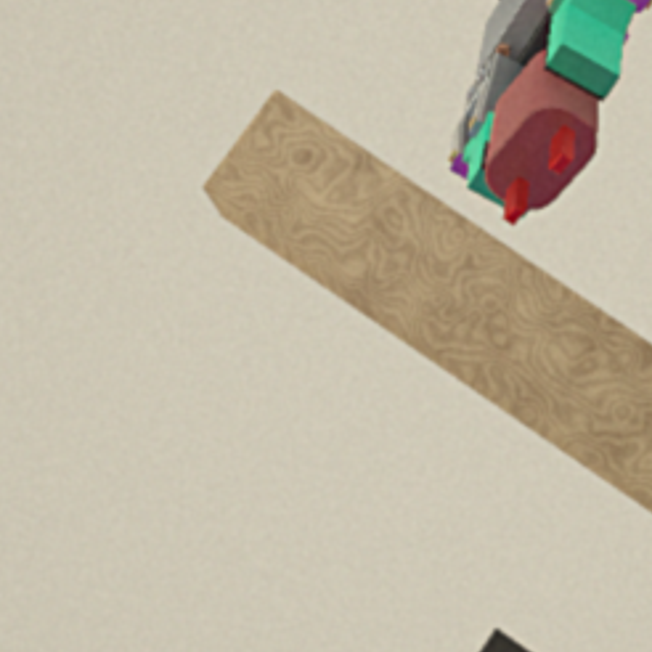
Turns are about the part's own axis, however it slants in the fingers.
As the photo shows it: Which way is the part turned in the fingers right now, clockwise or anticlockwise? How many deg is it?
Clockwise, 6.9°
